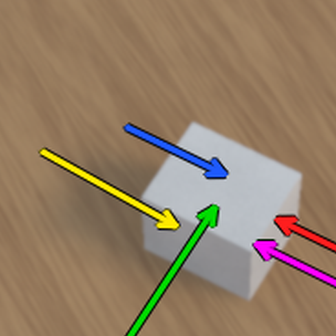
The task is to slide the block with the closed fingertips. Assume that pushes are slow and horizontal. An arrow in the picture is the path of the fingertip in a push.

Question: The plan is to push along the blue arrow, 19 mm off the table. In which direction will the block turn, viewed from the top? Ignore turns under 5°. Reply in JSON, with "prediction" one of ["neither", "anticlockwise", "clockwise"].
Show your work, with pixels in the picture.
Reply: The push goes from [127, 127] to [223, 174].
In the picture, it goes mostly right.
The center of mass is at [221, 212]. Projected to the push's height, it's at [221, 202].
The push's line passes above the center of mass.
Pushing right, above the center of mass, turns it clockwise.
Answer: {"prediction": "clockwise"}
